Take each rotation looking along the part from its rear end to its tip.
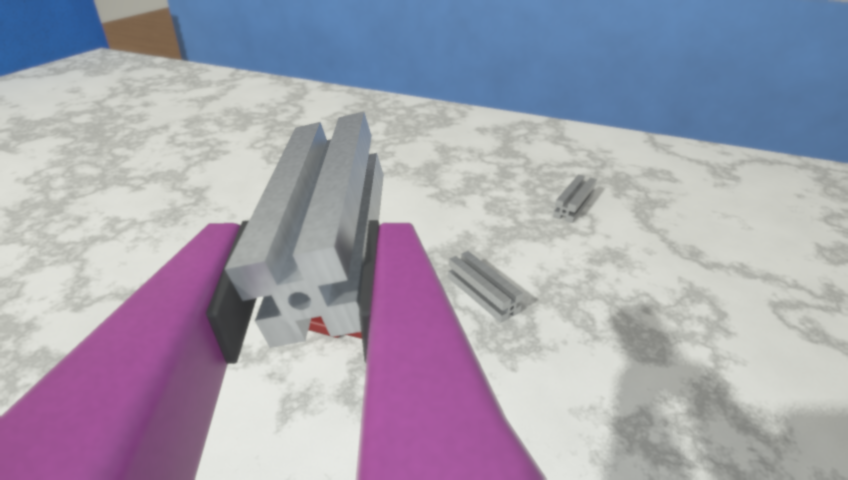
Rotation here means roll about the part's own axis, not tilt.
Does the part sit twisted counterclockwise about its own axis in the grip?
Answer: Yes
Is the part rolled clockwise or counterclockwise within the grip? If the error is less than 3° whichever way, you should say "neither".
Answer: Counterclockwise
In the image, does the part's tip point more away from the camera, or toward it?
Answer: Away
